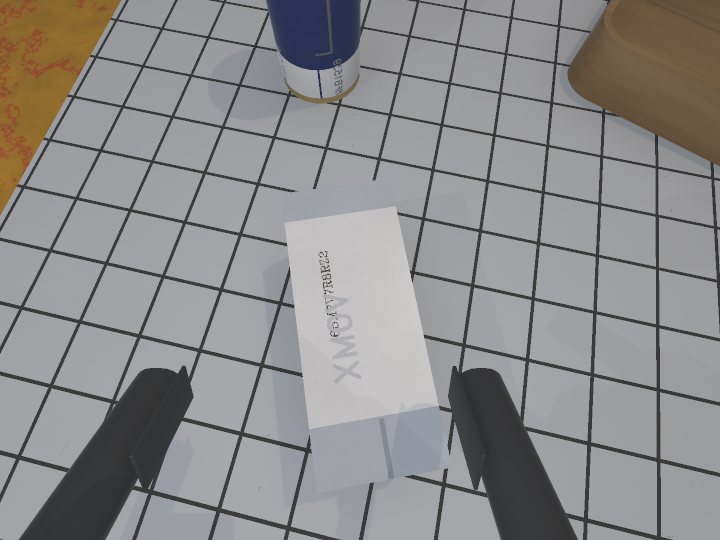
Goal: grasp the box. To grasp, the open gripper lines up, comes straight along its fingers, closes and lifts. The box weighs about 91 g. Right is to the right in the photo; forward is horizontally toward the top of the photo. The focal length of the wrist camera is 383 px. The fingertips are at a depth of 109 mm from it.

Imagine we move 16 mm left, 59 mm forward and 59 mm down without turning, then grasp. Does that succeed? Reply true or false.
false

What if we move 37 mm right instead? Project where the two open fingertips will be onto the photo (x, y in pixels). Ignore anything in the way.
(319, 381) and (577, 381)

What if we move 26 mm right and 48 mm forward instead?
(289, 225) and (518, 226)

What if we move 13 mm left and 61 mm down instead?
(217, 384) and (387, 384)

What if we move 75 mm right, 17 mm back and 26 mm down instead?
(438, 436) and (655, 436)

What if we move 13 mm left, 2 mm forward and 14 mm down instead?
(168, 376) and (399, 376)

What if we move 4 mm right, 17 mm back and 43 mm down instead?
(242, 430) and (437, 430)

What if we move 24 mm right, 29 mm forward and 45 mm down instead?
(300, 312) and (476, 312)
